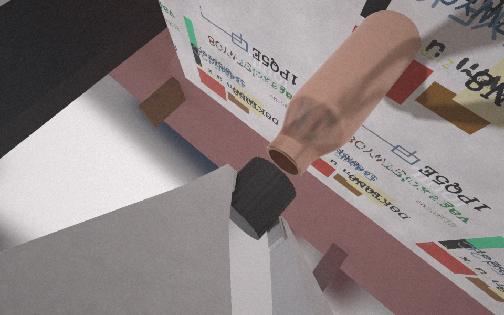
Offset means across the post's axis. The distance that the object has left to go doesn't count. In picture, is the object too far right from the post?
Yes
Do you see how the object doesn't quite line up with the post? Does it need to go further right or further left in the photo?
It needs to go further left.
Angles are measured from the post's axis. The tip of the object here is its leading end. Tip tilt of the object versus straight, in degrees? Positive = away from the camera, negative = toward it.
+5°
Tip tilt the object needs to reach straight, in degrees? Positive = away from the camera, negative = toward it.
-5°
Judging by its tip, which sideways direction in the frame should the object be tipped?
Left
